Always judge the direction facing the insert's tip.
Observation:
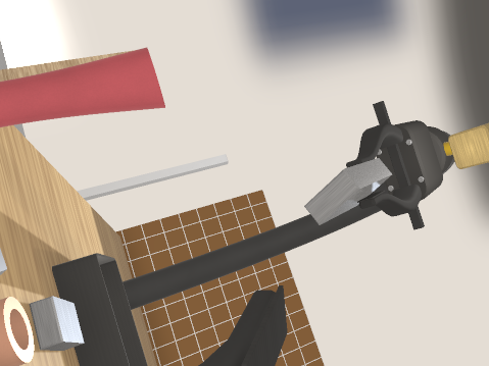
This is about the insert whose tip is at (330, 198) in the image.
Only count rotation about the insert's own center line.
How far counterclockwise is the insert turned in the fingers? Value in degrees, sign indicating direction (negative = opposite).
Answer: 23
